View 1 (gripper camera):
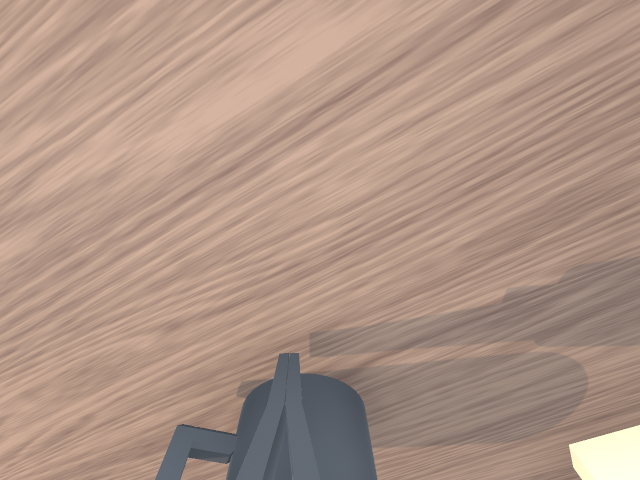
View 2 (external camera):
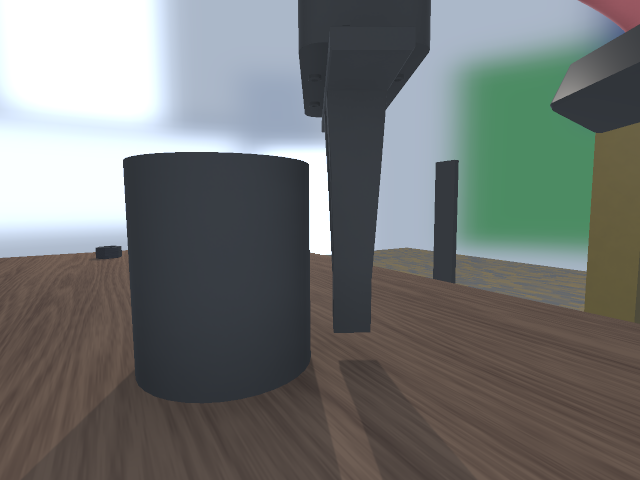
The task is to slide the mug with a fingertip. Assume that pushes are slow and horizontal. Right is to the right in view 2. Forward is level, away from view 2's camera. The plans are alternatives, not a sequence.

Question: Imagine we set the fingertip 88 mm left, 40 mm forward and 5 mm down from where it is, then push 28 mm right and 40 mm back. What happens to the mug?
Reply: It slides, and turns counterclockwise by about 30° (seen from above).

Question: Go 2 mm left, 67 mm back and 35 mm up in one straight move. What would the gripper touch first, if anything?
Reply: Nothing

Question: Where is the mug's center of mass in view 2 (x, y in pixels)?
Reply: (233, 274)

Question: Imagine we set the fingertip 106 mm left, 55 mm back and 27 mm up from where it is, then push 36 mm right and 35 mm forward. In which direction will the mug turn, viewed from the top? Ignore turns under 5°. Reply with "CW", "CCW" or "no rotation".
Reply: no rotation

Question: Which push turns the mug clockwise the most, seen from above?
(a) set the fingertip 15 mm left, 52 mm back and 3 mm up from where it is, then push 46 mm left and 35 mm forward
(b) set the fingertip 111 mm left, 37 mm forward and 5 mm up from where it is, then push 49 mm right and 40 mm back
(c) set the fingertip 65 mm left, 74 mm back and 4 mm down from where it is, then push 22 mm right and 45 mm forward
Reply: (a)

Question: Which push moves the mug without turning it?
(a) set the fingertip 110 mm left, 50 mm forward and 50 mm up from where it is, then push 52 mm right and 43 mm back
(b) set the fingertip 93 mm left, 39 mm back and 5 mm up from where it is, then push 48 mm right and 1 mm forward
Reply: (a)

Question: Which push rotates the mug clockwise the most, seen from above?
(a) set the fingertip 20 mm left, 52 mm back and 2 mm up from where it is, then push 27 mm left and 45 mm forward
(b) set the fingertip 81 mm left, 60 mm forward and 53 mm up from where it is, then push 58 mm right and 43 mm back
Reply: (b)

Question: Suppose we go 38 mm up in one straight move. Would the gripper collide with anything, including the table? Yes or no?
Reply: No
